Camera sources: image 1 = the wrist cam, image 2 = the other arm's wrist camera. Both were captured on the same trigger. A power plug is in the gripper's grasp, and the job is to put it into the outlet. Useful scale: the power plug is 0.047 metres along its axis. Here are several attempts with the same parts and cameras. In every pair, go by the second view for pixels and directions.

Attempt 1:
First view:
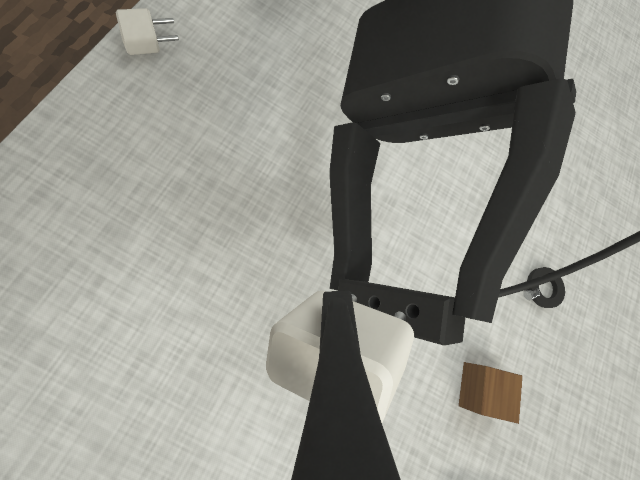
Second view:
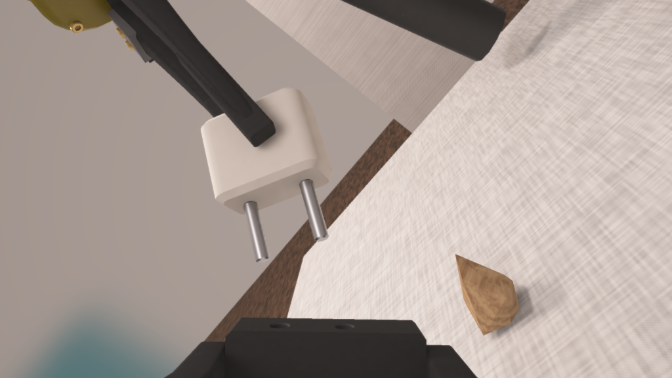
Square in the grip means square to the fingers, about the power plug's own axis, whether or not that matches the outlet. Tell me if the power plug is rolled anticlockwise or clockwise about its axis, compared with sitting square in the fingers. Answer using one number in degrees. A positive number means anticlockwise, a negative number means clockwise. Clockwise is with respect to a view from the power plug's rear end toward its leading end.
-14

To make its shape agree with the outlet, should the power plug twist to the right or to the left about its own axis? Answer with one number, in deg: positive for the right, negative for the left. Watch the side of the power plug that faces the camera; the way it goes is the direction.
14

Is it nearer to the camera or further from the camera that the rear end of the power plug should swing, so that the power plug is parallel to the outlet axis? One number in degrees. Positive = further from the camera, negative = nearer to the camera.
-21

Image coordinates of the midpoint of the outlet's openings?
(311, 325)

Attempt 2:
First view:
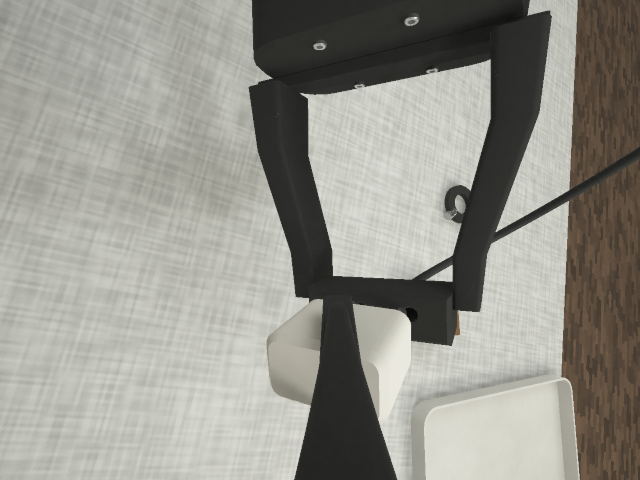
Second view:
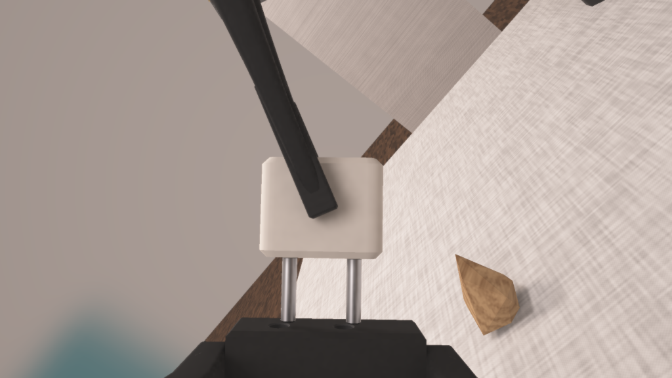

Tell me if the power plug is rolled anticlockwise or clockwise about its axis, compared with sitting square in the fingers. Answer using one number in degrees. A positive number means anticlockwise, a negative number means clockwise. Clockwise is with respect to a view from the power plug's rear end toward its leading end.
0

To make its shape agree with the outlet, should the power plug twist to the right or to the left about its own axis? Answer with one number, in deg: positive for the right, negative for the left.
3

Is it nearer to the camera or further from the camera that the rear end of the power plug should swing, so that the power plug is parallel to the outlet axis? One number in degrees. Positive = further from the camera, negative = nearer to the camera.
-4

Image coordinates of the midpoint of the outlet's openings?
(311, 325)

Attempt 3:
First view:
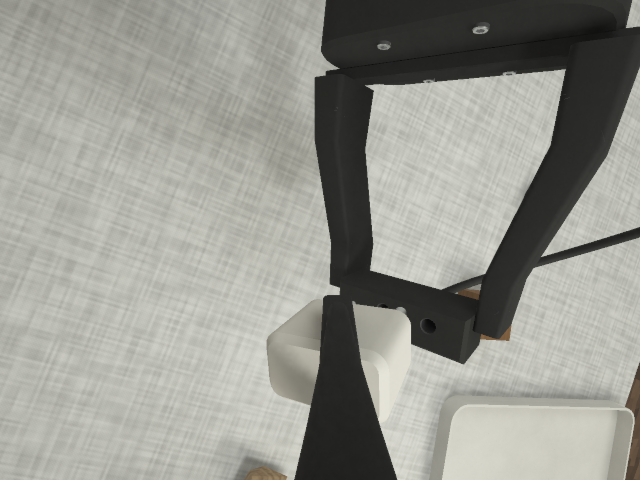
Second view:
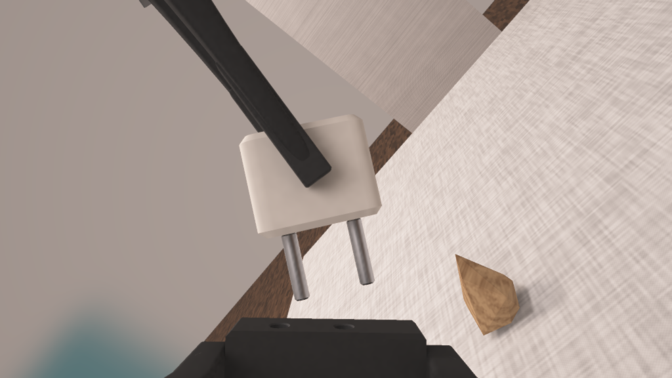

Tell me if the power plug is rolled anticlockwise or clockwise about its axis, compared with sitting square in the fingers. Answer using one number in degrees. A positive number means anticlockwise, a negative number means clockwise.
0

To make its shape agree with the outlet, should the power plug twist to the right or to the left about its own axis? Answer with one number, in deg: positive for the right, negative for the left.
-5

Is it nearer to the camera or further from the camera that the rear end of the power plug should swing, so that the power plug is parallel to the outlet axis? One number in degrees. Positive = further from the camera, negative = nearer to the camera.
-2

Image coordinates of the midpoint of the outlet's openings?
(311, 325)

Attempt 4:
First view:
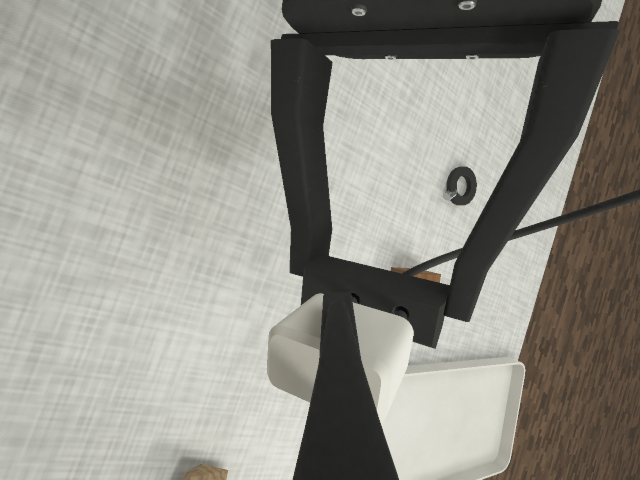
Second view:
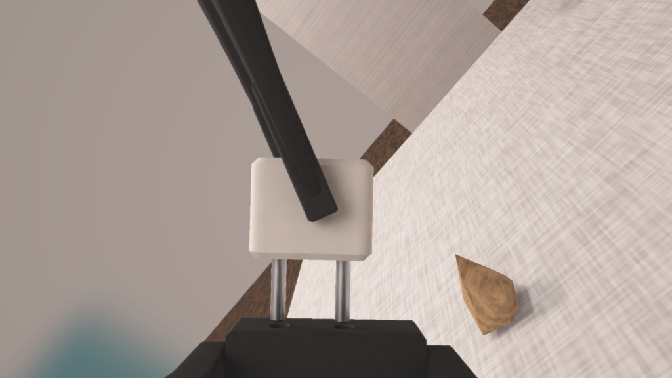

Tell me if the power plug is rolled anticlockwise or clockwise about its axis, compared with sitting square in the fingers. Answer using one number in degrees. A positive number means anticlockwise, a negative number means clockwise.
-9

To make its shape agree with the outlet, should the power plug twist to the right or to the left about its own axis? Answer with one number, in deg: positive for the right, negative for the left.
0

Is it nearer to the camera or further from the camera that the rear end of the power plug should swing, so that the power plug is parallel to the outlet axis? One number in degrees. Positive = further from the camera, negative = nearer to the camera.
0

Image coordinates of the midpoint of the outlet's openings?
(311, 325)

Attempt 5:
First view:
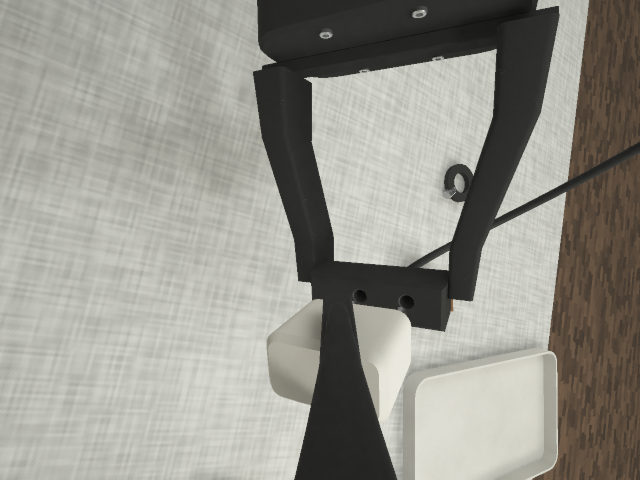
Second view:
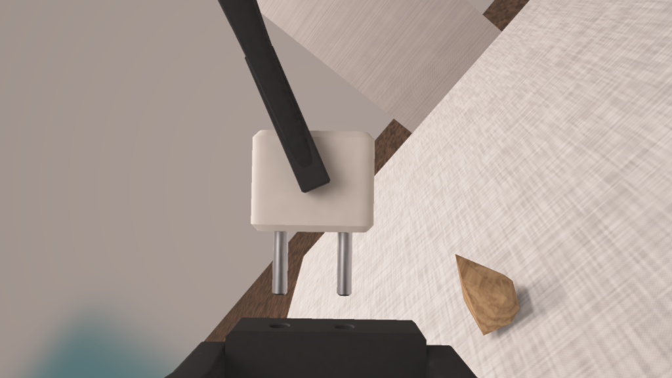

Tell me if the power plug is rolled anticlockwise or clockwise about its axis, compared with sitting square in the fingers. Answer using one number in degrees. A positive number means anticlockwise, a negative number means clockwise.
0

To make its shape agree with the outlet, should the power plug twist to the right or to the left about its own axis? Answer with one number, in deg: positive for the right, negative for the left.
0

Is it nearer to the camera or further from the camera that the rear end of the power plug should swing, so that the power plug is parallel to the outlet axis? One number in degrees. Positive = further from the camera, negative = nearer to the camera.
0

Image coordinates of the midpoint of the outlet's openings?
(311, 325)

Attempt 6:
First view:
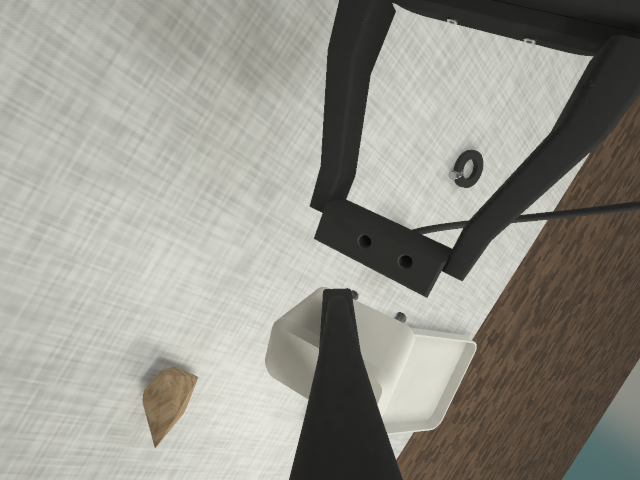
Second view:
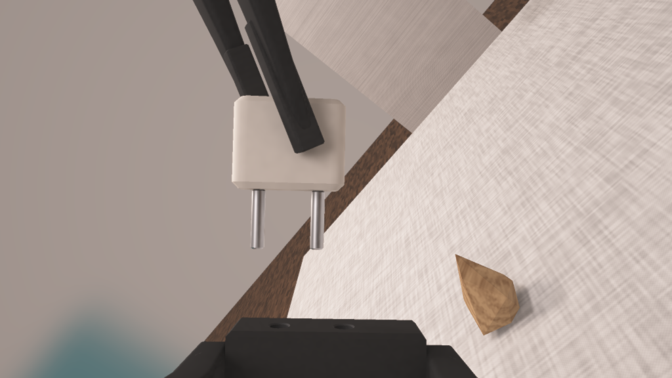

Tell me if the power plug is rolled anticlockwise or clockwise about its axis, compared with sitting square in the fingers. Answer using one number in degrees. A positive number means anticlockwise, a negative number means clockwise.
-19

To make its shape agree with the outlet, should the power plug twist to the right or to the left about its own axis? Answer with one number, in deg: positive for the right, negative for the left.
-5

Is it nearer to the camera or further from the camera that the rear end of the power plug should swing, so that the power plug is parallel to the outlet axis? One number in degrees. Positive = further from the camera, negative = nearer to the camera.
-1

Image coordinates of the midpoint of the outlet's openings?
(311, 325)
